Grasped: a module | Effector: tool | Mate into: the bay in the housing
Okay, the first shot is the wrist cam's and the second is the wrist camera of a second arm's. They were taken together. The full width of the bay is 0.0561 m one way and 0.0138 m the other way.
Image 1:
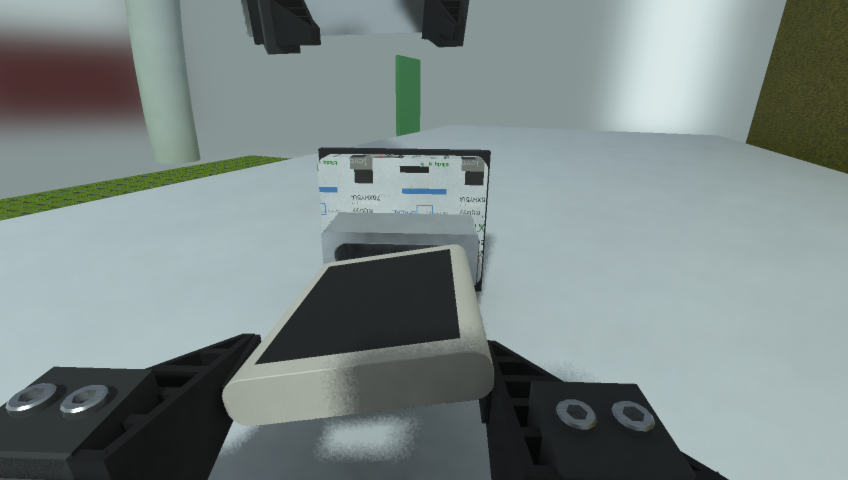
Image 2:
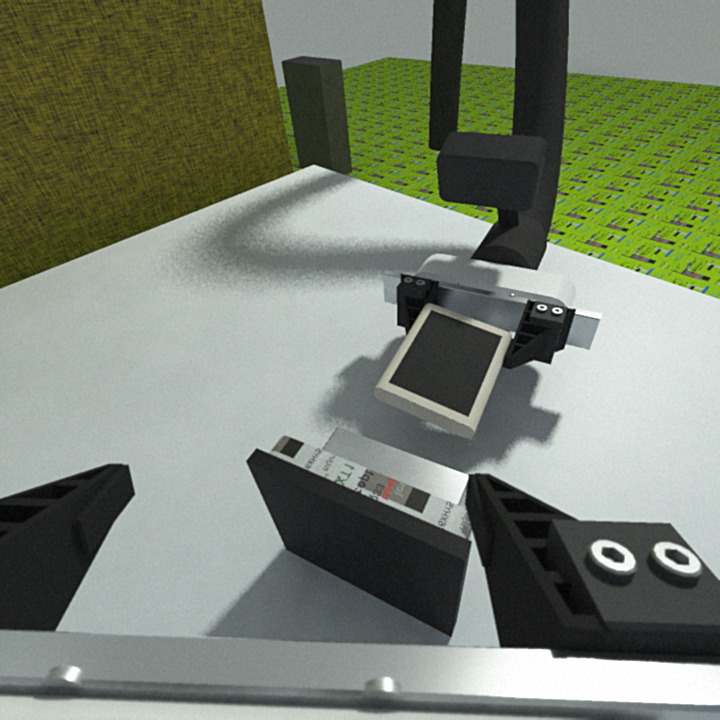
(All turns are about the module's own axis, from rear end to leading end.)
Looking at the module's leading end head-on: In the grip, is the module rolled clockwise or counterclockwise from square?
clockwise
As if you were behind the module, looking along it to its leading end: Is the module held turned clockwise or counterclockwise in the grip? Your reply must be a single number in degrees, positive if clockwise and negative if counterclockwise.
-10
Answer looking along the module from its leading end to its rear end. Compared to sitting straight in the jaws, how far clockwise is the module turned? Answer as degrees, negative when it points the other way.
10
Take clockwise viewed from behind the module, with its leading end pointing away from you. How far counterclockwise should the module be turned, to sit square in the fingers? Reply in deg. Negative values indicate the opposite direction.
-10
